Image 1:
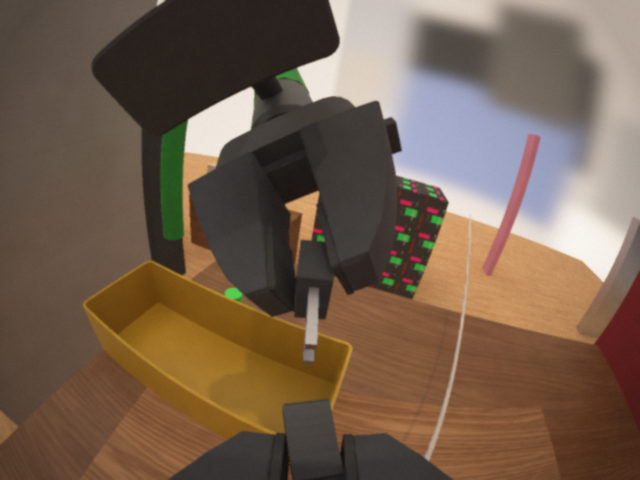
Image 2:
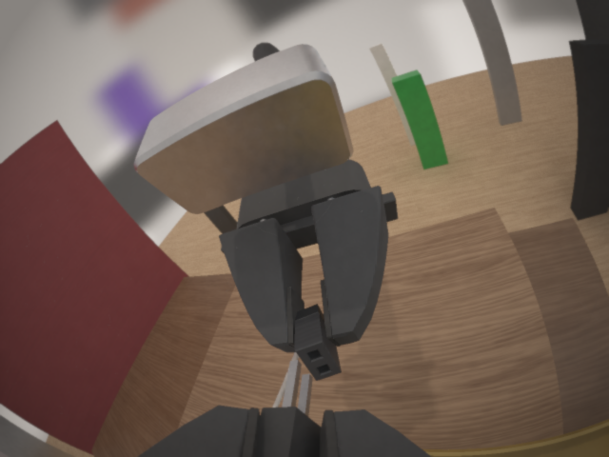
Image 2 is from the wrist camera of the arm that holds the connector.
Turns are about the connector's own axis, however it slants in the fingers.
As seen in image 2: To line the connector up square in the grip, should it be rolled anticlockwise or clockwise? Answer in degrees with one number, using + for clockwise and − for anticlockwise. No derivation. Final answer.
27.1

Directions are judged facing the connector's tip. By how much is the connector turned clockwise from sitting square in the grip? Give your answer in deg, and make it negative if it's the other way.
27.1

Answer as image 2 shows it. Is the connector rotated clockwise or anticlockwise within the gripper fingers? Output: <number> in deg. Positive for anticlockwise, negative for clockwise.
27.1

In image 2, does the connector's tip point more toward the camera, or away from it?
away

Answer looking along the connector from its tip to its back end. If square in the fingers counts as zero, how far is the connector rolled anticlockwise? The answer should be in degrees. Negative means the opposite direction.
-27.1
